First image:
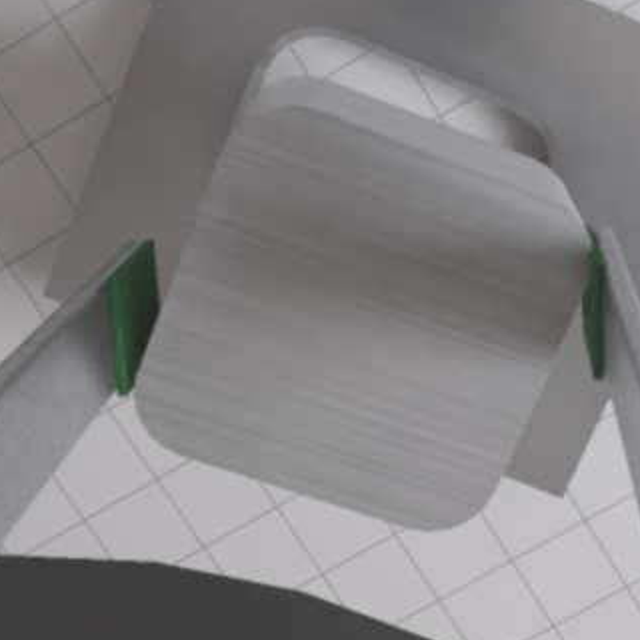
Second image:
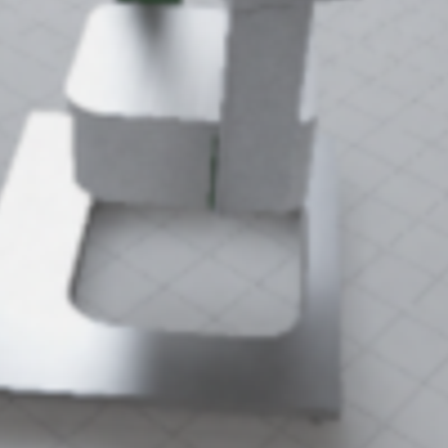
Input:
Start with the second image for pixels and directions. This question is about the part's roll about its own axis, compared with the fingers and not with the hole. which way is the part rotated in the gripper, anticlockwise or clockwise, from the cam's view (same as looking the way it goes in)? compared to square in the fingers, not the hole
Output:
clockwise

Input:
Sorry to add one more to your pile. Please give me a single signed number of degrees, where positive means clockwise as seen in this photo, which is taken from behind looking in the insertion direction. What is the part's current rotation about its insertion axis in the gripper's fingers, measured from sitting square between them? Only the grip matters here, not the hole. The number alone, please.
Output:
24

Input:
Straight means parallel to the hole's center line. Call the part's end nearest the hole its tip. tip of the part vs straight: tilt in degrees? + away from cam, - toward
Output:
-4°

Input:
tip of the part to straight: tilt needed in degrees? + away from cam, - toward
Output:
+4°

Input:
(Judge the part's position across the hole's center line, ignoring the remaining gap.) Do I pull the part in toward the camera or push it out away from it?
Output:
Pull it in toward the camera, 2.8 mm.

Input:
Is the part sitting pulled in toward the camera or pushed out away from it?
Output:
Pushed out away from the camera, 2.8 mm.
